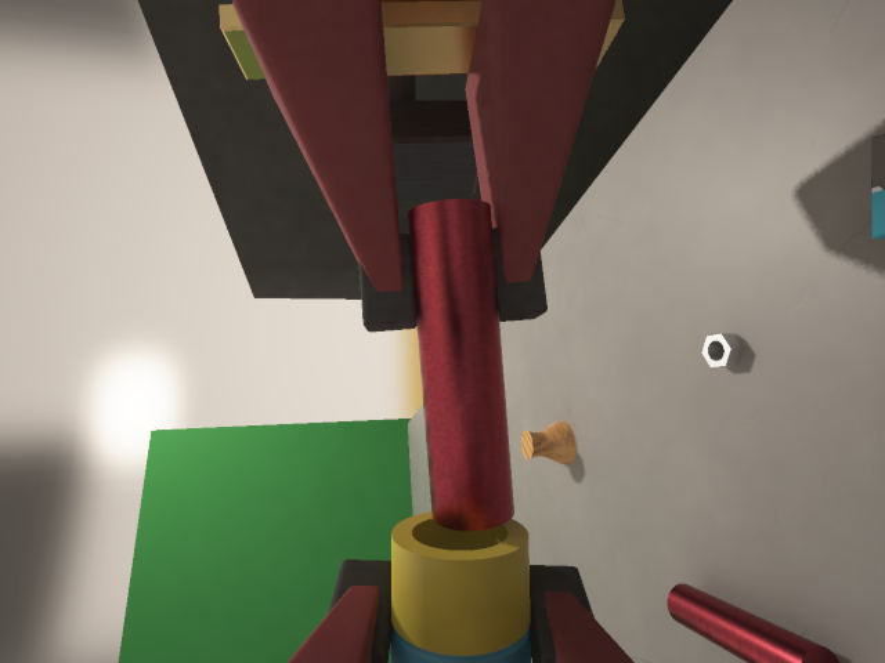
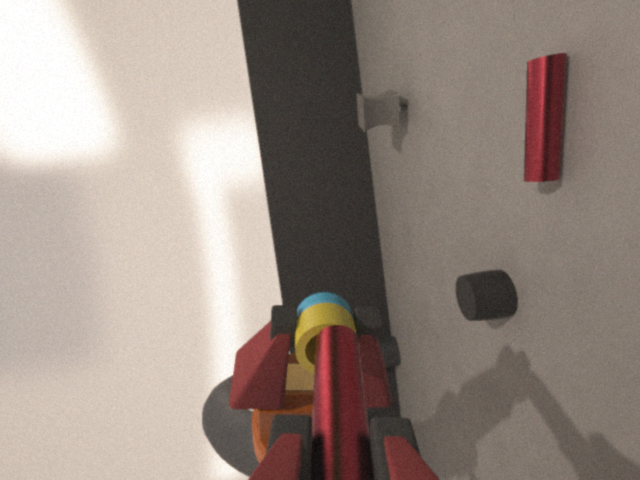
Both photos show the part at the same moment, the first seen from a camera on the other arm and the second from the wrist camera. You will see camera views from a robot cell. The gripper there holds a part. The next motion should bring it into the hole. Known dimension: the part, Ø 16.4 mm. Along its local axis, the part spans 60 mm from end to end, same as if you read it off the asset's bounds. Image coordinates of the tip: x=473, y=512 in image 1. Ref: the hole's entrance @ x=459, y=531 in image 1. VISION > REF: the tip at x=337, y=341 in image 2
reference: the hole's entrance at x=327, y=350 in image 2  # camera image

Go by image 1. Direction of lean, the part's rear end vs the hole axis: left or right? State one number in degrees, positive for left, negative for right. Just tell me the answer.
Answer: 4

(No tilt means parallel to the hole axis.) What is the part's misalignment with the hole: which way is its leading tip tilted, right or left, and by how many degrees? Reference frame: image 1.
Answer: Right, 4 degrees

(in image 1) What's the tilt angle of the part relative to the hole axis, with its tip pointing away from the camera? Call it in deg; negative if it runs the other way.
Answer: 5

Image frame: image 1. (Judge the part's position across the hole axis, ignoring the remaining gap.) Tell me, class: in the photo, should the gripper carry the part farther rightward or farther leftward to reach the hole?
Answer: It should carry it farther leftward.

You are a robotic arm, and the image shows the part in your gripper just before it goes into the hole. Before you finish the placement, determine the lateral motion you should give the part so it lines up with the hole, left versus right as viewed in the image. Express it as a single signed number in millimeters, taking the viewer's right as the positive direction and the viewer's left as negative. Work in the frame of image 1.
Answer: -3 mm

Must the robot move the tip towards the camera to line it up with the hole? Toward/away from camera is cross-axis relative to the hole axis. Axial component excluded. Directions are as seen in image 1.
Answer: yes

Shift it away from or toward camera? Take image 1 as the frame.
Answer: Toward
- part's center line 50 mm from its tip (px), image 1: x=453, y=262
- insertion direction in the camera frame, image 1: [0.00, 1.00, -0.07]
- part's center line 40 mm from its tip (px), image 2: x=340, y=446
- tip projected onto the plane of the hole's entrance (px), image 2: x=336, y=338
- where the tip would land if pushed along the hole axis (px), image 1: x=473, y=520
